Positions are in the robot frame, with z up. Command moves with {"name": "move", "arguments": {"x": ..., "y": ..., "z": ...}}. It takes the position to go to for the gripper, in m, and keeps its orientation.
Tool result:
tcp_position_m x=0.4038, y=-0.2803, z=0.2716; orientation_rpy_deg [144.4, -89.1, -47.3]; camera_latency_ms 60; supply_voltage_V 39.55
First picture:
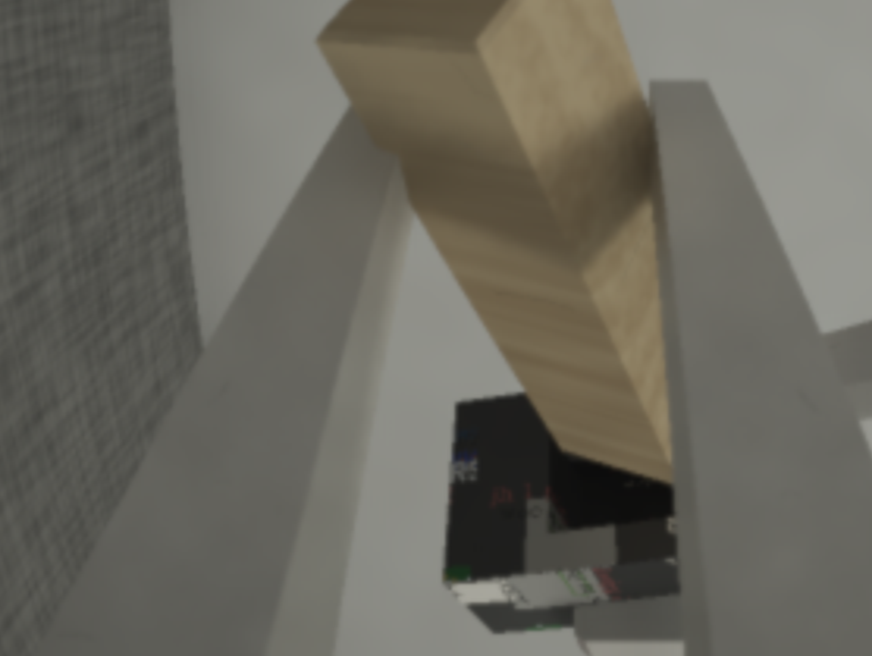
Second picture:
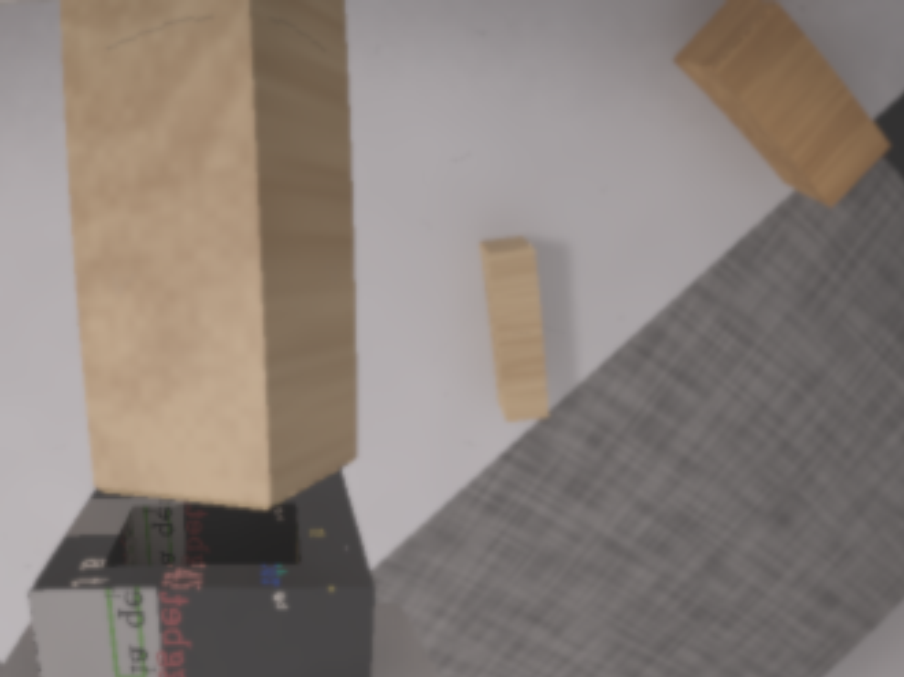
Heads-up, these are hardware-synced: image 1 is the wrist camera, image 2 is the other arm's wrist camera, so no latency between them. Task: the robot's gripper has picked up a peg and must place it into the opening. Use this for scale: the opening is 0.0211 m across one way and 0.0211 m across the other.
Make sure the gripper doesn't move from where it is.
{"name": "move", "arguments": {"x": 0.4038, "y": -0.2803, "z": 0.2716}}
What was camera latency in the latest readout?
60 ms
